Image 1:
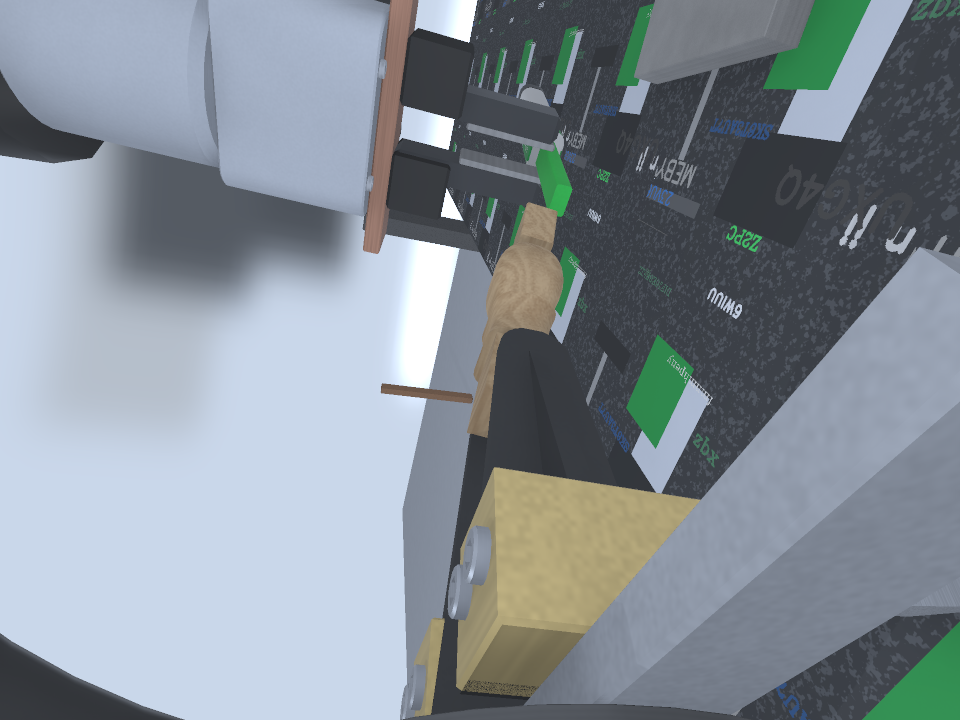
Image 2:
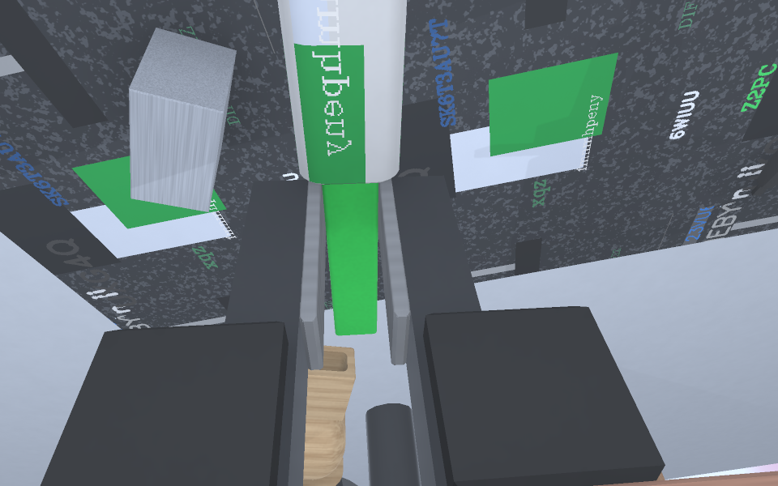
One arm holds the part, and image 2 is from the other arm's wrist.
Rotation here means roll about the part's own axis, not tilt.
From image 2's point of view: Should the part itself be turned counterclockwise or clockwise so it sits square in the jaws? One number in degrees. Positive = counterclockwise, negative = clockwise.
-1

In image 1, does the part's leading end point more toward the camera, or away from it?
Away

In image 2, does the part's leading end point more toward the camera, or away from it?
Toward
